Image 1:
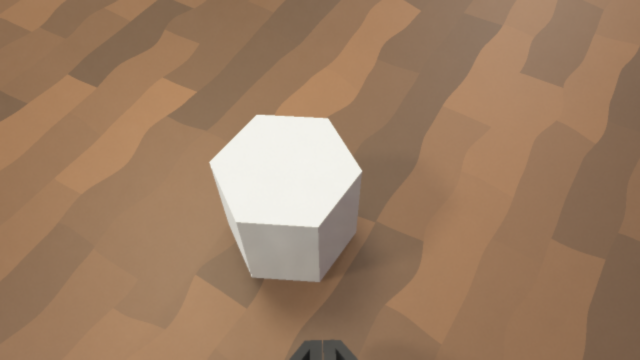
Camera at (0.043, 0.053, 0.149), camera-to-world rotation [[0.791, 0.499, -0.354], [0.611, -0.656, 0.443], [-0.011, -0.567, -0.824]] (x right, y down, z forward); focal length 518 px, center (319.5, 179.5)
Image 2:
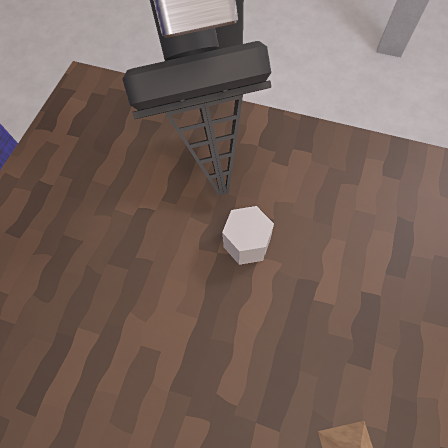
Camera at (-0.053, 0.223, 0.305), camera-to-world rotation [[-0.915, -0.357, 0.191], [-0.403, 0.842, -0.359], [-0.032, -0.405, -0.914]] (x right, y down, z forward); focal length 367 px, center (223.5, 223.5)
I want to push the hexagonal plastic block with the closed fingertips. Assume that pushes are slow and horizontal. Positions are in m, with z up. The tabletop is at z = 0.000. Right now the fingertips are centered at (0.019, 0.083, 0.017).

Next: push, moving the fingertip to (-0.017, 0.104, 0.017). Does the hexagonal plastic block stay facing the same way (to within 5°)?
No

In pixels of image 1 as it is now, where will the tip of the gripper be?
(268, 216)

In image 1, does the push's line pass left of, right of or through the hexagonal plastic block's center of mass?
Left of it
